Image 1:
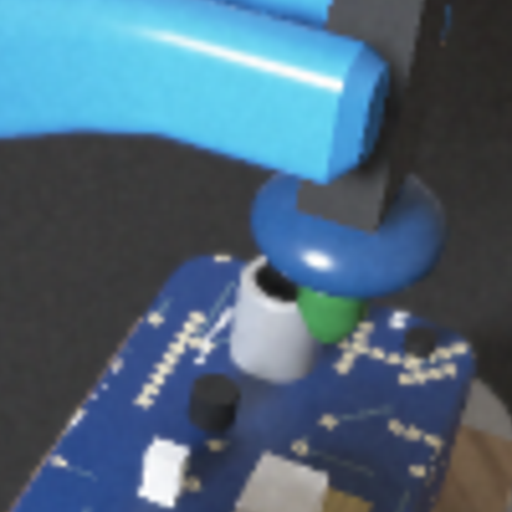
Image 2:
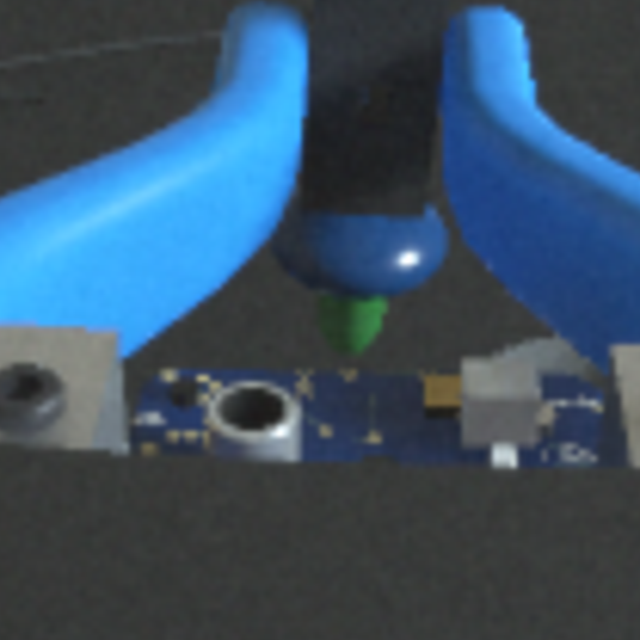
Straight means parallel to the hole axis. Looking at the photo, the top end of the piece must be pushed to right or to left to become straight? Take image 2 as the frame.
left

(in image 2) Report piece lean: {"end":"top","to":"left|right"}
{"end":"top","to":"right"}

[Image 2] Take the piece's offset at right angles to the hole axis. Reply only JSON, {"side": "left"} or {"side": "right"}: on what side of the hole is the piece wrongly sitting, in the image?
{"side": "right"}

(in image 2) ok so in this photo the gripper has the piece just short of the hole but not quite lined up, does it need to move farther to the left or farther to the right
farther to the left

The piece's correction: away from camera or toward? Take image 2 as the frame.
Toward the camera.

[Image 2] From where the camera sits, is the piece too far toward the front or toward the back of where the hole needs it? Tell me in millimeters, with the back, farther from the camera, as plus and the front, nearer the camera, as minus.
+7.2 mm
